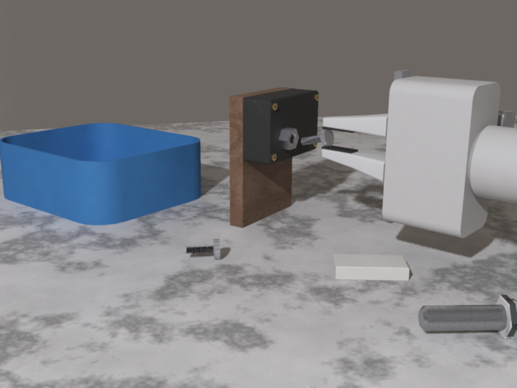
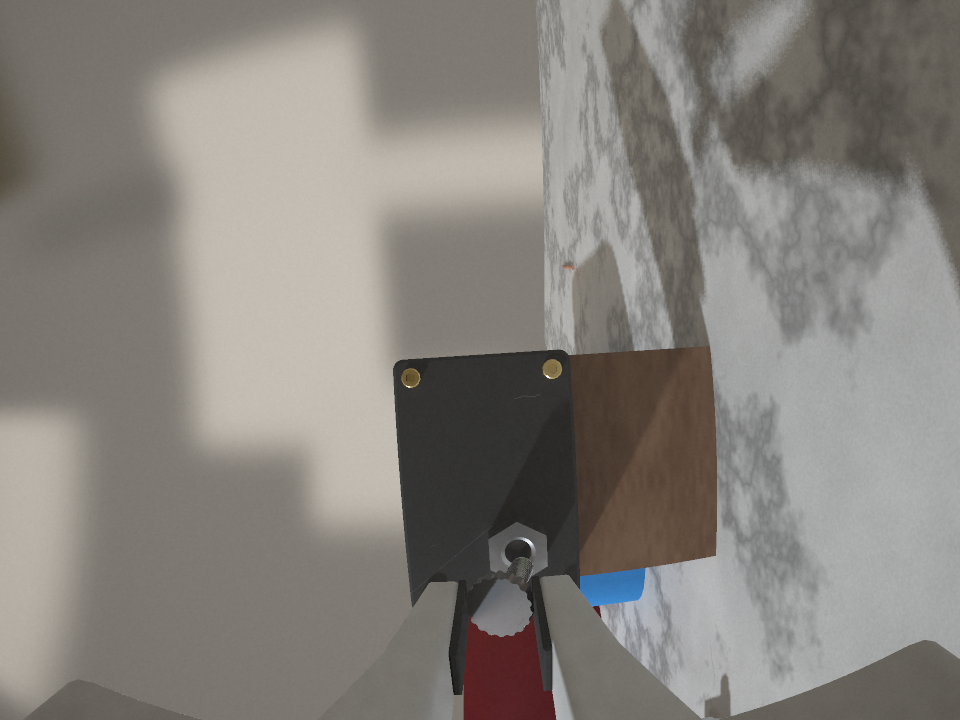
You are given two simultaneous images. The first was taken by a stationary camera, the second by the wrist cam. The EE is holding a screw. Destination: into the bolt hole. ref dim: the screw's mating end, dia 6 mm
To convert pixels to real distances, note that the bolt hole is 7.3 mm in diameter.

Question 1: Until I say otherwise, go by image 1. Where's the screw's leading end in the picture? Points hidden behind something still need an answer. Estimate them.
(302, 141)
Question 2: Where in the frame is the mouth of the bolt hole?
(293, 139)
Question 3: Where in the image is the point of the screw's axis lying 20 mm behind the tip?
(325, 137)
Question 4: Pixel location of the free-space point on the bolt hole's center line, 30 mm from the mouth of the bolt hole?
(327, 143)
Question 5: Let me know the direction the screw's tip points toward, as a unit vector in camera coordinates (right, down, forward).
[-0.80, 0.10, 0.60]
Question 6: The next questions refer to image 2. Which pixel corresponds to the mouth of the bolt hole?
(518, 553)
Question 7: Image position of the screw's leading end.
(522, 567)
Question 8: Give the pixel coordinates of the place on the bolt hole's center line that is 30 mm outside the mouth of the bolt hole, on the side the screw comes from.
(524, 597)
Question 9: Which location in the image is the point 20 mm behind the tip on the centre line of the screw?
(502, 600)
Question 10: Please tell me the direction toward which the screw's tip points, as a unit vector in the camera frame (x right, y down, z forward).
[0.29, 0.04, 0.96]
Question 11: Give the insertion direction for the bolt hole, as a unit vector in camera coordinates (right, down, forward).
[0.03, 0.07, 1.00]
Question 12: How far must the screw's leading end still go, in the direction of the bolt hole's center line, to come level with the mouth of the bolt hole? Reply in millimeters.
9.3 mm
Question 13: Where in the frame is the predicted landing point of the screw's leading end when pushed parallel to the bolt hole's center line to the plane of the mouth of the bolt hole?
(520, 555)
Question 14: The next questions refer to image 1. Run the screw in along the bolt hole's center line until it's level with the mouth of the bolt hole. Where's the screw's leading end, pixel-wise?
(292, 140)
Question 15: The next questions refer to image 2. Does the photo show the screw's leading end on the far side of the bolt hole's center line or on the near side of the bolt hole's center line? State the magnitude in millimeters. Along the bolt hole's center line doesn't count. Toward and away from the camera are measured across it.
far side, 0.7 mm
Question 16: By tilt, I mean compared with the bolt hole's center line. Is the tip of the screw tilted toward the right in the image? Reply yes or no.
yes
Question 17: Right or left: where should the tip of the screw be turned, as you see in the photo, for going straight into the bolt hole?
left
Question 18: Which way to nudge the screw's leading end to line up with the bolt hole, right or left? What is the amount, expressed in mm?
left, 0.6 mm
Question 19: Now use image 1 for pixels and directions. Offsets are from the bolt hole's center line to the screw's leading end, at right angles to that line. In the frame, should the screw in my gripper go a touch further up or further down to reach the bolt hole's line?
up
